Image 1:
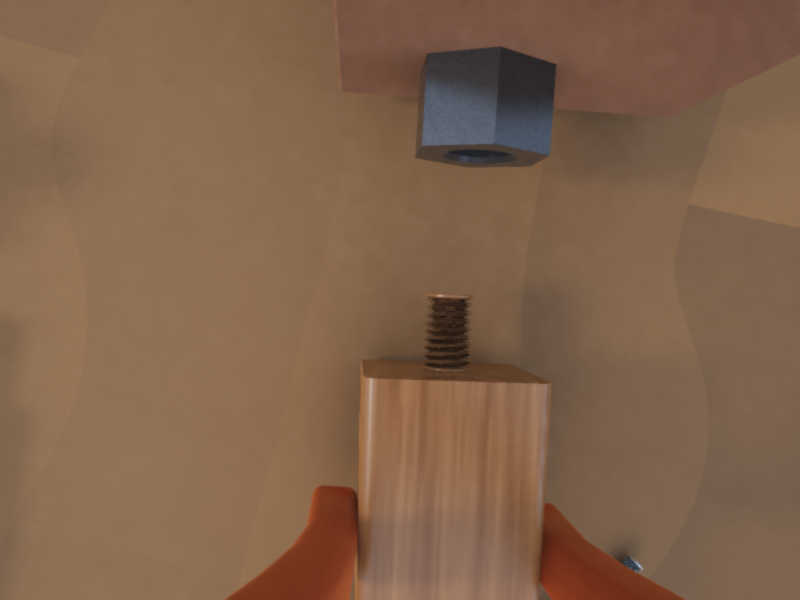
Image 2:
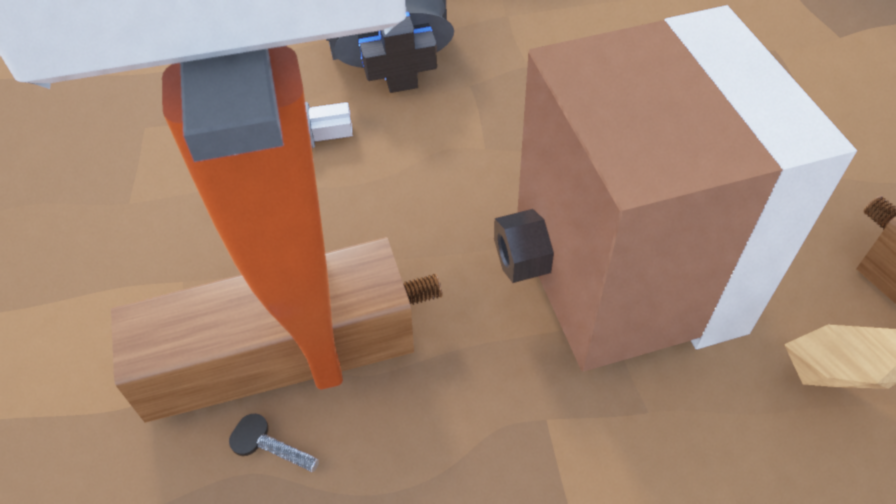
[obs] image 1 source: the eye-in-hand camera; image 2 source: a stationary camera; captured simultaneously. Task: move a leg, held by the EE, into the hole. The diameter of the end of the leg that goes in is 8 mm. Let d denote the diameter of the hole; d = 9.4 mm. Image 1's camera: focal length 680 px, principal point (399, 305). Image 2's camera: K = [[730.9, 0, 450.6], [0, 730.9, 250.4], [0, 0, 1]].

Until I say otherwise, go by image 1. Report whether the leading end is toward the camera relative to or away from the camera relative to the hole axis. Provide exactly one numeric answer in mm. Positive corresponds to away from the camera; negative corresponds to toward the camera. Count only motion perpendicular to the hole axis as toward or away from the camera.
10.9
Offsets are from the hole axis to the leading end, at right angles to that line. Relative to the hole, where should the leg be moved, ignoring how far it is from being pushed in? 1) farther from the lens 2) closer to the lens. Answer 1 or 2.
2
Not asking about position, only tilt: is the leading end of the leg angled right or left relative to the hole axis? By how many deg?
1° left
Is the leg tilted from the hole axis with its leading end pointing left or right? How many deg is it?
1° left
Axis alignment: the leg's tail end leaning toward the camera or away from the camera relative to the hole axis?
toward
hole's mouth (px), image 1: (479, 156)
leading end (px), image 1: (449, 294)
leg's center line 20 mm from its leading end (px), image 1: (444, 418)
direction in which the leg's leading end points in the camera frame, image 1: [0.04, -1.00, -0.02]
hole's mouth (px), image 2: (503, 250)
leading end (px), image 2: (439, 285)
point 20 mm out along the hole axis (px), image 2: (439, 267)
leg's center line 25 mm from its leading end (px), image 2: (359, 305)
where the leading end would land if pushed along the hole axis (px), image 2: (501, 269)
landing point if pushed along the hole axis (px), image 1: (458, 167)
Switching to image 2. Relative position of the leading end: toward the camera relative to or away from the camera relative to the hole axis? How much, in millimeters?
10.0 mm away
